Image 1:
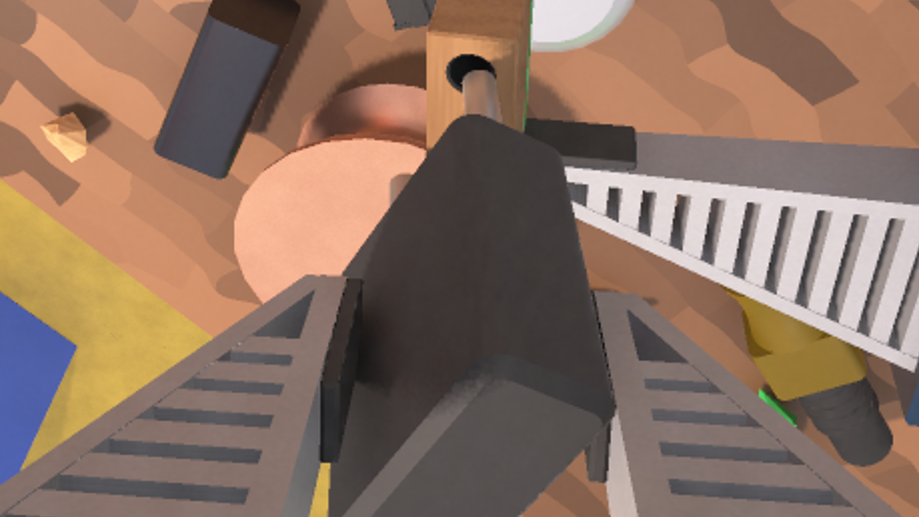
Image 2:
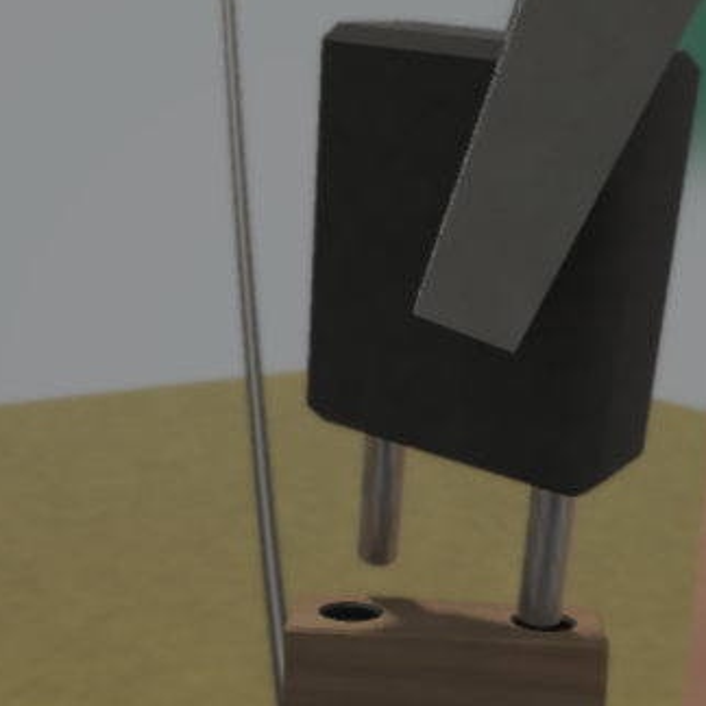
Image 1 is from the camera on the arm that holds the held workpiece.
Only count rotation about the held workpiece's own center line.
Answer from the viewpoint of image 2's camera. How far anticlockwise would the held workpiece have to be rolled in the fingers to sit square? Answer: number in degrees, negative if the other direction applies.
30

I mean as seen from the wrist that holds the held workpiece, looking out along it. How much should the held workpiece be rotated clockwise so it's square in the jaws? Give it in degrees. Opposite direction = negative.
-30

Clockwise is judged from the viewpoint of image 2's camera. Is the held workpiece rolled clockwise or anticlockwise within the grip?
clockwise

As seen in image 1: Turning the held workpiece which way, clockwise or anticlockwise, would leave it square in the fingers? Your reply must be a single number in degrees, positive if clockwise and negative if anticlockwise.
-30
